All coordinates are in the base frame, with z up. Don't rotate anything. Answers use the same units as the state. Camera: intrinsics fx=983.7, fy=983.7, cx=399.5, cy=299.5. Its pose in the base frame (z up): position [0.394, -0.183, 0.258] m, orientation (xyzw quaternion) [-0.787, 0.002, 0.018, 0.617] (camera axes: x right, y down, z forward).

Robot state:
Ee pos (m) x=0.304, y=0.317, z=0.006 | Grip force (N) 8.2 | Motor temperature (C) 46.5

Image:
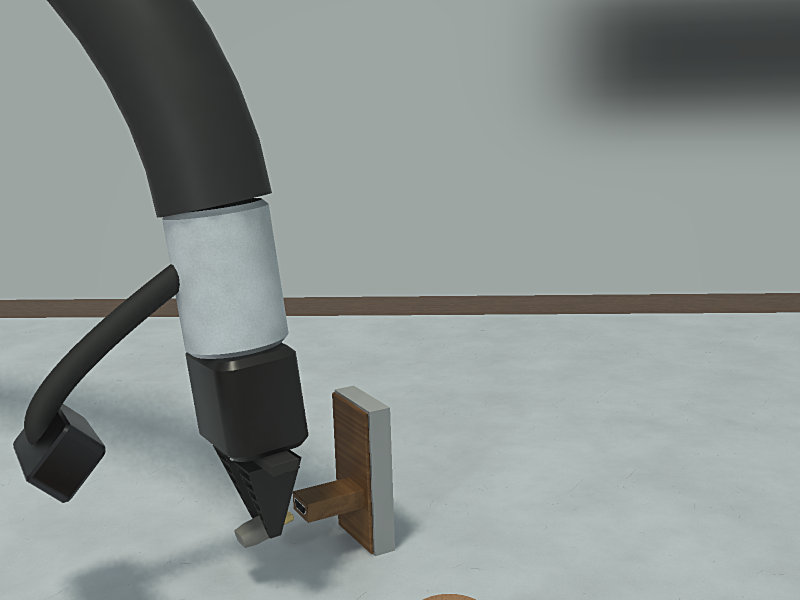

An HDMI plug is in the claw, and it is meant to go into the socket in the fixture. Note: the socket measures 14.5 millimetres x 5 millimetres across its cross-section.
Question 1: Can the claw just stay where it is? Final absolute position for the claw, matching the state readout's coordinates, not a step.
x=0.304, y=0.317, z=0.006

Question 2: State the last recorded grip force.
8.2 N
